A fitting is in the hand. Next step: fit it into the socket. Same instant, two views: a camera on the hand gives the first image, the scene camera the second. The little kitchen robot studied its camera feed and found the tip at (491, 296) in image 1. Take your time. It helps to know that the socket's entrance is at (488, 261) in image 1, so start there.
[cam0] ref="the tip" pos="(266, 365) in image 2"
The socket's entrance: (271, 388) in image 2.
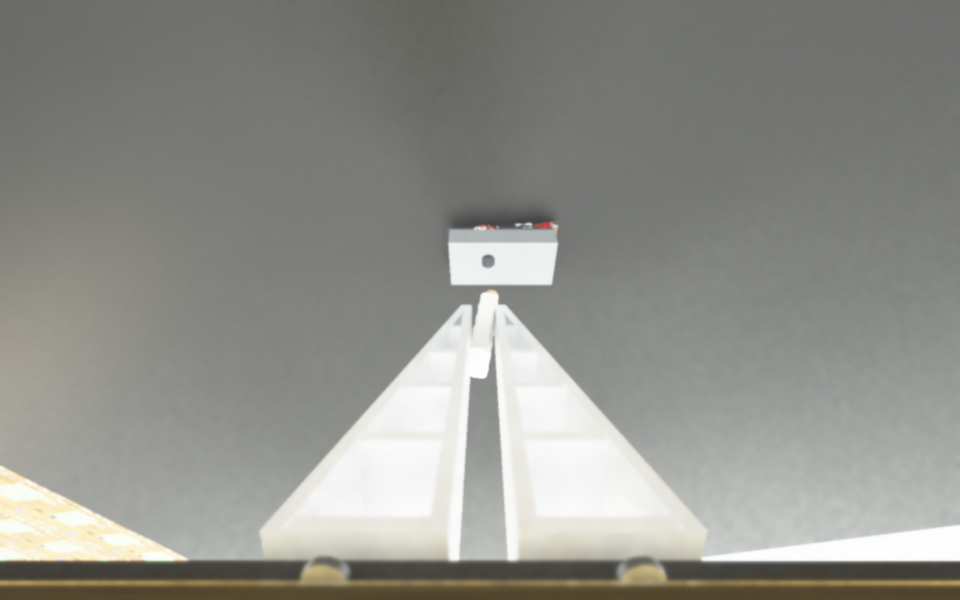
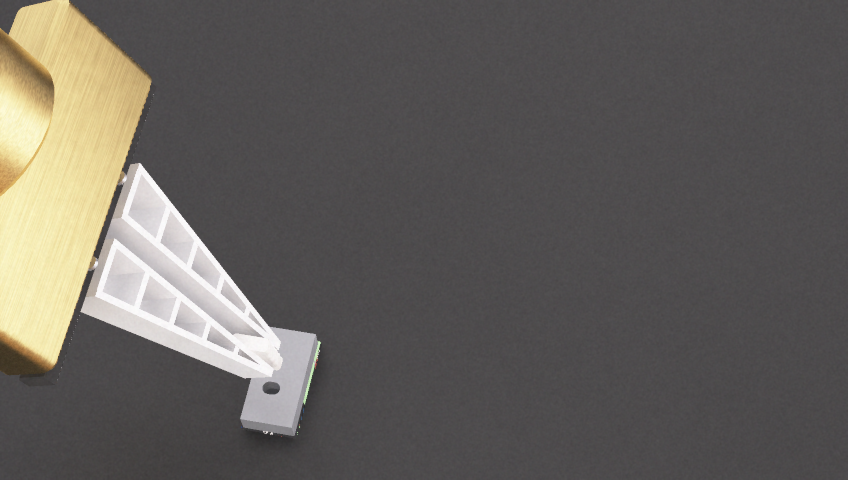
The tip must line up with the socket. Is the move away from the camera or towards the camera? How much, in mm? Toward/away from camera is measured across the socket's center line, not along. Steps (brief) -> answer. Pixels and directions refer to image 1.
Image 1: tip at (491, 296), socket at (488, 261)
Image 2: tip at (266, 365), socket at (271, 388)
Let g be the gap along the axis, d the offset away from image 1's camera, and s the offset to the right in image 1
s ≈ 1.2 mm
In image 1 it looks 13.1 mm out along the axis: 0.62 g + 0.78 d = 13.1
In image 2 it looks 9.2 mm out along the axis: 0.42 g - 0.45 d + 0.79 s = 9.2
Solving: g = 20.3 mm, d = 0.6 mm
So: towards, 0.6 mm
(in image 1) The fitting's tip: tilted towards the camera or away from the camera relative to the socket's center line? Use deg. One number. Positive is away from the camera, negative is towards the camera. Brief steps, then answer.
Tip at (491, 296)
30 mm back along its center line: (478, 357)
If it were straight, that would be at (492, 359)
The difference has a component of 1.3 px towards the camera
At about 1.93 px/mm, that's 1.3 / 1.93 = 0.7 mm
Its tail end leans asin(0.7 / 30) = 1° that way, so its tip points away from the camera
So: 1
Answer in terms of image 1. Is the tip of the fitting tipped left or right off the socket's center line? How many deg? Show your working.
Tip at (491, 296)
30 mm back along its center line: (478, 357)
If it were straight, that would be at (492, 359)
The difference has a component of 13.9 px left
At about 3.09 px/mm, that's 13.9 / 3.09 = 4.5 mm
Its tail end leans asin(4.5 / 30) = 9° that way, so its tip points right
So: right, 9°
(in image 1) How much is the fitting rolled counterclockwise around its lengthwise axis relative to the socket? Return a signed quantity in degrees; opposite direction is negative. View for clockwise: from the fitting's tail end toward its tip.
-1
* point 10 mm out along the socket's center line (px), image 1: (488, 277)
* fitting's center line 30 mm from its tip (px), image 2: (251, 344)
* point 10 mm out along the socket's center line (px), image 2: (267, 378)
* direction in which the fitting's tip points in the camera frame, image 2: [0.10, 0.35, 0.93]
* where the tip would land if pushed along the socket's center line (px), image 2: (273, 385)
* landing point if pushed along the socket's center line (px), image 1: (490, 262)
